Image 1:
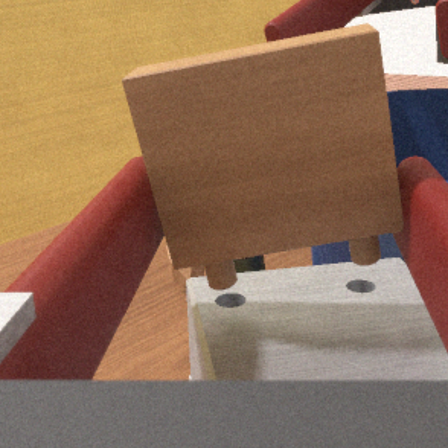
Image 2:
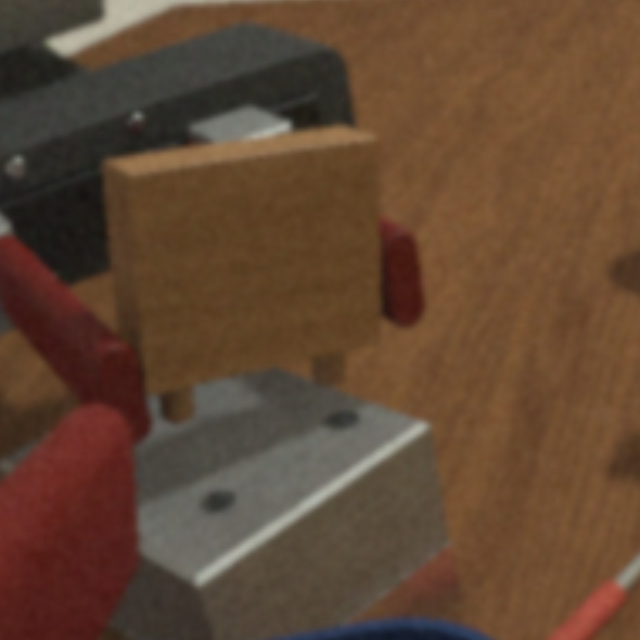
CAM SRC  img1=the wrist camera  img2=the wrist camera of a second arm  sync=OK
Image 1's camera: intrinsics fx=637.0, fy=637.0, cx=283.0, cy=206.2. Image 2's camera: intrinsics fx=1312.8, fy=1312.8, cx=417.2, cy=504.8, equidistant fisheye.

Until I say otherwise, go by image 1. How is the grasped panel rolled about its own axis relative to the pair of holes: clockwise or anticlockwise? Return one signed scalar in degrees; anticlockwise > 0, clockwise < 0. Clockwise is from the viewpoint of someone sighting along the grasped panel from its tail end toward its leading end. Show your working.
Across its leading end, its midline runs from (210, 286) to (380, 257)
Matched to the pair of holes, that would run from (210, 296) to (375, 249)
So it's rolled about 14° clockwise
So: -14
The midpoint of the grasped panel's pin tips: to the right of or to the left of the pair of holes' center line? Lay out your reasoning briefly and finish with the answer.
Leading end at (294, 272), pair of holes at (297, 293)
Gap along the axis ≈ 10.0 mm
Pushed straight in, it lands at (294, 310)
Its miss has a component of 3.0 px to the left
Scale that way ≈ 4.05 px/mm
Offset = 3.0 / 4.05 = 0.7 mm
So: left
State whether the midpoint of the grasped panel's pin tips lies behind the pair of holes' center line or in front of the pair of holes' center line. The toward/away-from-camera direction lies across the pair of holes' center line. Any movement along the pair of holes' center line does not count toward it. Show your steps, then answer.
Image 1: leading end at (294, 272), pair of holes at (297, 293)
Image 2: leading end at (255, 399), pair of holes at (281, 459)
Let g be the gap along the axis, d the offset away from image 1's camera, and s the offset to the right in image 1
s ≈ -0.7 mm
In image 1 it looks 4.8 mm out along the axis: 0.89 g + 0.45 d = 4.8
In image 2 it looks 13.2 mm out along the axis: 0.85 g - 0.5 d - 0.17 s = 13.2
Solving: g = 10.0 mm, d = -9.1 mm
So: in front
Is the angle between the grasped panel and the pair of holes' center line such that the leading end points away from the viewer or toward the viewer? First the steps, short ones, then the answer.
If it were straight, the grasped panel would be seen about 65° from end-on
It's seen about 63° from end-on
Its tail end leans 65 - 63 = 2° toward the viewer, so its leading end points away from the viewer
So: away
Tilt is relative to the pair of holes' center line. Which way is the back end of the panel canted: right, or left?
It's canted left.
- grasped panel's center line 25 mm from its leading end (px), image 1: (274, 172)
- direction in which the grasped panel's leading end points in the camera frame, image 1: [0.18, 0.92, 0.36]
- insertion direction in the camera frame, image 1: [0.00, 0.95, 0.32]
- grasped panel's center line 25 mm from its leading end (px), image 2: (249, 282)
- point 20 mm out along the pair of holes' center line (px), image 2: (261, 374)
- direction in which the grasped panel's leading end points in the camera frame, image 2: [0.00, 0.89, 0.46]
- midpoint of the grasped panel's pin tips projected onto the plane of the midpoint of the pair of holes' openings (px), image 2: (265, 440)
